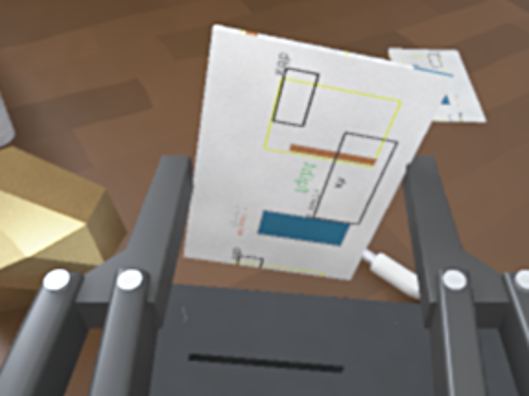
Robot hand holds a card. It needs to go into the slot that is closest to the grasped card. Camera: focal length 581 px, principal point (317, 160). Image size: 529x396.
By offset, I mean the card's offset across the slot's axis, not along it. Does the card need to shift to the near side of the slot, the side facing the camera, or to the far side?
near
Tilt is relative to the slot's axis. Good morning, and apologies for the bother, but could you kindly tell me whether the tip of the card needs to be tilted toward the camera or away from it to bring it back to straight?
Toward
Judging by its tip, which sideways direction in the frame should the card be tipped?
Right
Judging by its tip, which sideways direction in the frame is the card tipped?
Left
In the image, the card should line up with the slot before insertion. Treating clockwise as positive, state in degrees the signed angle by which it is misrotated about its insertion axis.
-3°
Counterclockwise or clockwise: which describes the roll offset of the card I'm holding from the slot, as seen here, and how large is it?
Counterclockwise, 3°.
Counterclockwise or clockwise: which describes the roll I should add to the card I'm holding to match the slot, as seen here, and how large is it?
Clockwise, 3°.
